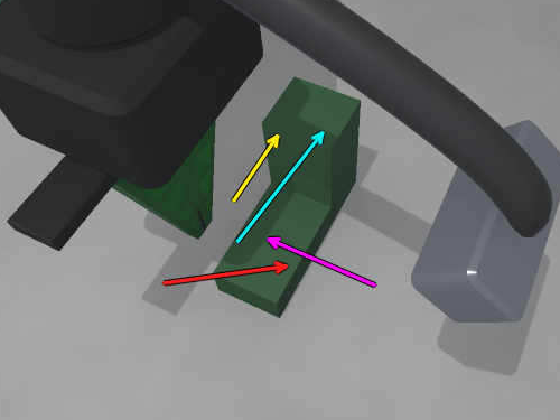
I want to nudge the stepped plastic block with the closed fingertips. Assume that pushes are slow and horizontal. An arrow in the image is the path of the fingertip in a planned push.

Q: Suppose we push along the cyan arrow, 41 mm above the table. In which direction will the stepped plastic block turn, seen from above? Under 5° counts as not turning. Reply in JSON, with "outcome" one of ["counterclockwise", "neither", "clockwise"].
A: {"outcome": "neither"}

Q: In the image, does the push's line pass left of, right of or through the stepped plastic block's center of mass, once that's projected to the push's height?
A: Through it

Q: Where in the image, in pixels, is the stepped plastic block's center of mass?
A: [300, 187]

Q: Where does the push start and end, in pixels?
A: From [238, 241] to [322, 133]
